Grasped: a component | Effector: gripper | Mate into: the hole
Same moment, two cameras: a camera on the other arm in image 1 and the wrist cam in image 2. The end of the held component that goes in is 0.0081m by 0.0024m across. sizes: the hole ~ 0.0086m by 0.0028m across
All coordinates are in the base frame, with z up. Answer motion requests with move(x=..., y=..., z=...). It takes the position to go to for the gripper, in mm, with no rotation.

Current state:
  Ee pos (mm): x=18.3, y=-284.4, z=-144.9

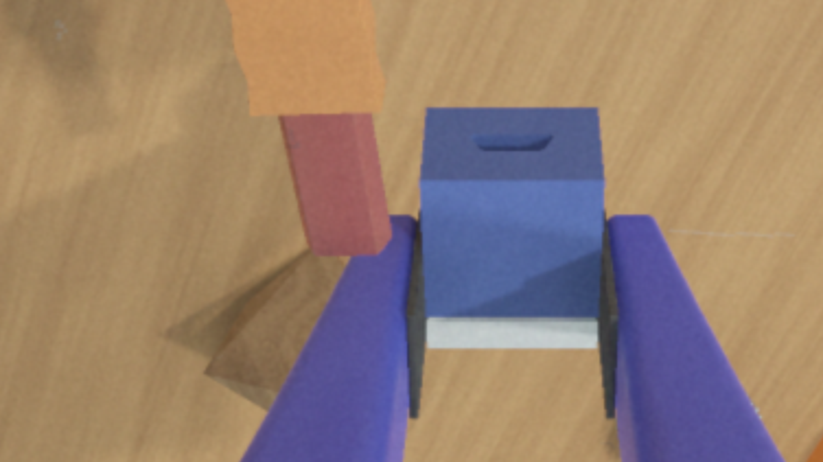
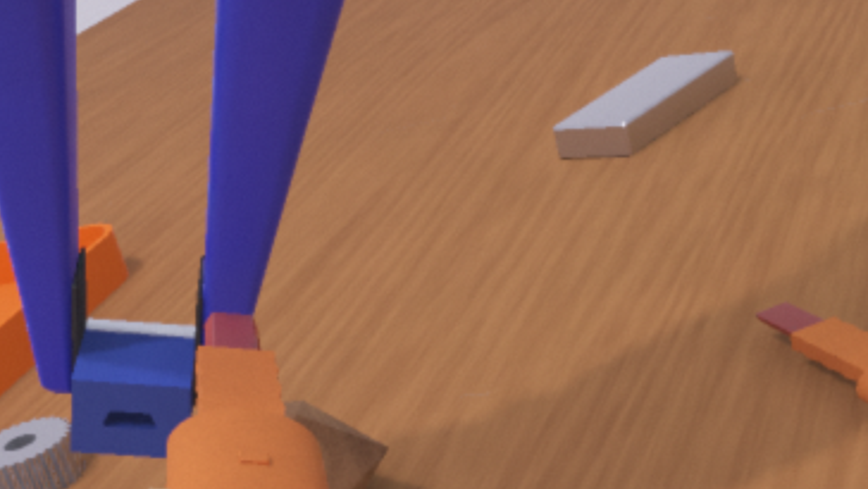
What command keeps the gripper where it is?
move(x=18.3, y=-284.4, z=-144.9)
